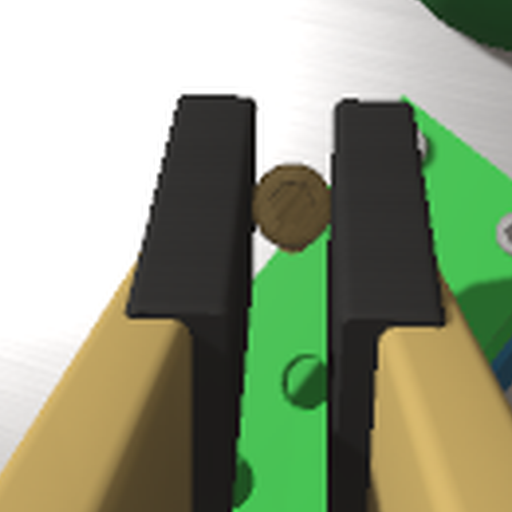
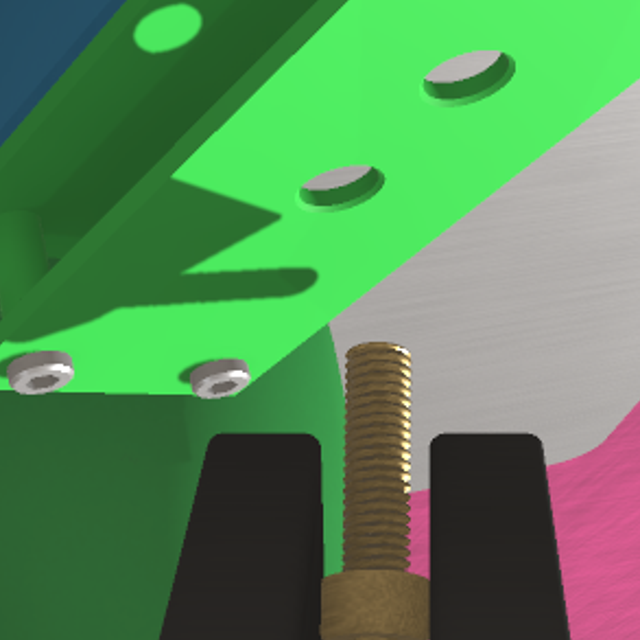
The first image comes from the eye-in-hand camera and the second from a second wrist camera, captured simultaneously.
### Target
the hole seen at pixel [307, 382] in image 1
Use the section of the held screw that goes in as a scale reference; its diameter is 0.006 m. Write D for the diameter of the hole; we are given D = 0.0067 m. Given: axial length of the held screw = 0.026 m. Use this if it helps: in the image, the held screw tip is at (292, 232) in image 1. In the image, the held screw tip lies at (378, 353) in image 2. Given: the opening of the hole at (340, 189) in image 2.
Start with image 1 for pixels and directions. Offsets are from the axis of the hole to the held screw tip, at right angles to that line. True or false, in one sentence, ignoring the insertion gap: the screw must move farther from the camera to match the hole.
False, it must not move farther from the camera.

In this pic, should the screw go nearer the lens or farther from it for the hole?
Nearer

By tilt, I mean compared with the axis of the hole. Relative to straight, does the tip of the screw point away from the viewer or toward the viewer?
away

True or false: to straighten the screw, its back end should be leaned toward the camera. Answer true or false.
false
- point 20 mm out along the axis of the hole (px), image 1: (264, 378)
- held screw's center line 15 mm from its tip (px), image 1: (292, 215)
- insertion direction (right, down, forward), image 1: [0.25, 0.36, 0.90]
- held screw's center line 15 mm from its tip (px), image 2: (376, 517)
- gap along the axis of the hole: 7.2 mm
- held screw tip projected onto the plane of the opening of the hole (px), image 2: (358, 281)
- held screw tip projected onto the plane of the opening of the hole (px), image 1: (306, 239)
